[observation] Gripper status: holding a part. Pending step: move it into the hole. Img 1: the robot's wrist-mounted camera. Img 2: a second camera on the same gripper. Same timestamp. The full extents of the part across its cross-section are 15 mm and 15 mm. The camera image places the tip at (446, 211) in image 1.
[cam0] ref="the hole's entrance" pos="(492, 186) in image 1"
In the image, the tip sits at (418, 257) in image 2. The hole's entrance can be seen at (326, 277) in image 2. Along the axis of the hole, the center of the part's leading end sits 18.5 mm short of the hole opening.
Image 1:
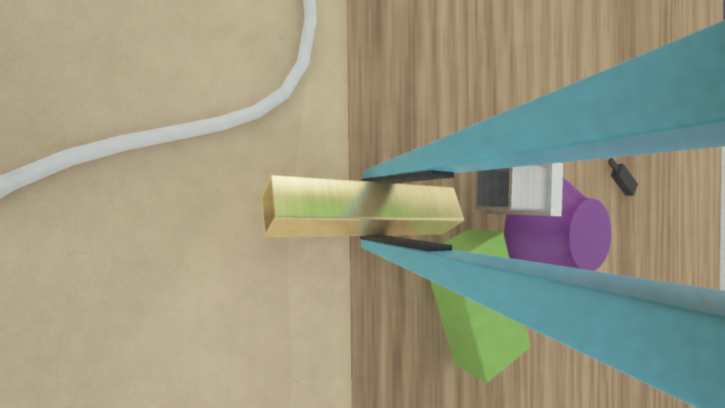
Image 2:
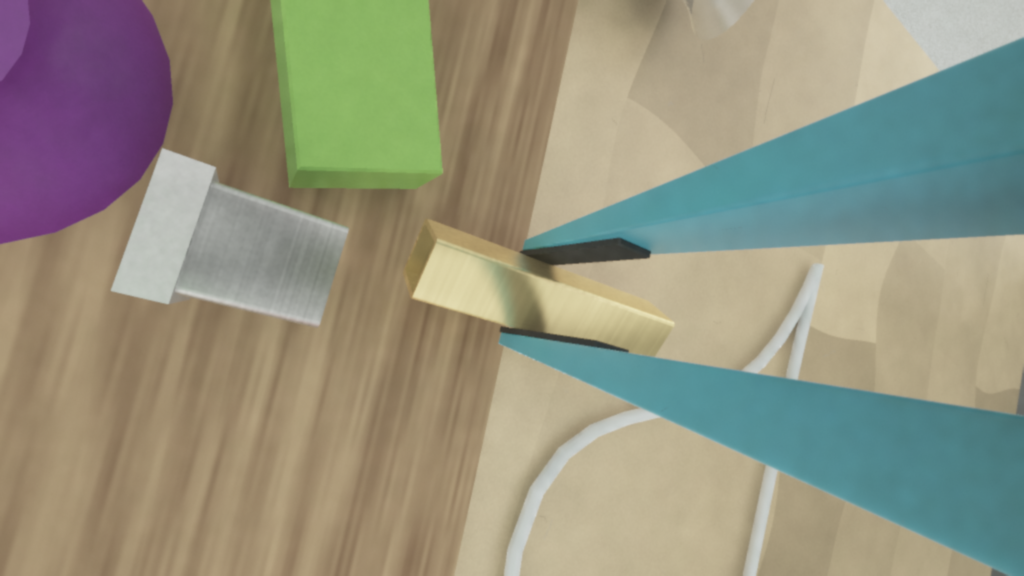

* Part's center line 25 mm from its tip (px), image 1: (395, 210)
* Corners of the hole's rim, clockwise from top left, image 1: (477, 168), (509, 165), (508, 206), (476, 206)
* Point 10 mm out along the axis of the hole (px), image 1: (474, 185)
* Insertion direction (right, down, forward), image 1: [0.88, 0.03, 0.47]
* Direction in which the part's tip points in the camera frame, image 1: [0.88, 0.02, 0.47]
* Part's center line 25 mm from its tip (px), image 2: (511, 287)
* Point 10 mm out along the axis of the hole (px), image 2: (375, 292)
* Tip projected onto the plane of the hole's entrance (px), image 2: (337, 229)
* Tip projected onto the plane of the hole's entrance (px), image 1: (479, 212)
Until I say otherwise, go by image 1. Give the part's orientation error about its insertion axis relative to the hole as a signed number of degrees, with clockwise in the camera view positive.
-26.9°
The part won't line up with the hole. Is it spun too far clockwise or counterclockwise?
It's spun 26.9° too far counterclockwise.
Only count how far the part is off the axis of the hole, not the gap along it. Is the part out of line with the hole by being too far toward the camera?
No
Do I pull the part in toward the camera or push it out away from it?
Pull it in toward the camera, 5.8 mm.
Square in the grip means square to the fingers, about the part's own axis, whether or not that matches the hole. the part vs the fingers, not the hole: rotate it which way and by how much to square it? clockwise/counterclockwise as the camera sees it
clockwise, 26.9°
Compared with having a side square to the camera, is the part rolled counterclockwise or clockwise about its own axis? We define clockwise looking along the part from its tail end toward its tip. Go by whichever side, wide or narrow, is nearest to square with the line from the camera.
Counterclockwise
